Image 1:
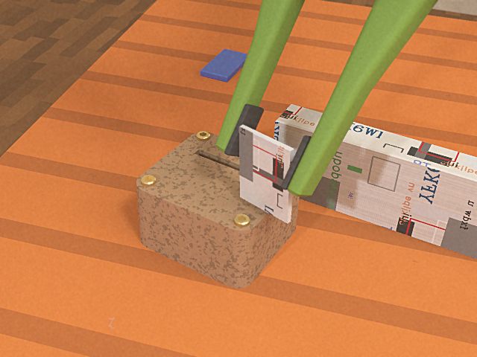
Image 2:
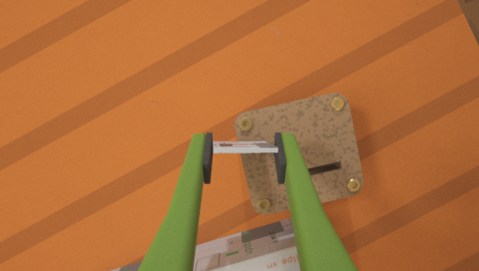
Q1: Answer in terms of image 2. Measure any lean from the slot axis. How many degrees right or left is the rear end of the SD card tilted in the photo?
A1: 3° right.
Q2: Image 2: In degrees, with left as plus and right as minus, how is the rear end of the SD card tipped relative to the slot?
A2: -3°
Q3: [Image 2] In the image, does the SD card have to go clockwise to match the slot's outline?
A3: No.
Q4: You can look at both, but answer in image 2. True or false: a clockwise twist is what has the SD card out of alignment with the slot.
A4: True
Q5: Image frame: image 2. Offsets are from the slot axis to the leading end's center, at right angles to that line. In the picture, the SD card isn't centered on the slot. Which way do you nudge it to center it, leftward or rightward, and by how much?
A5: Rightward, 36.4 mm
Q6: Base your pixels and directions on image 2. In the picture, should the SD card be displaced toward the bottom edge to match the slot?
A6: Yes
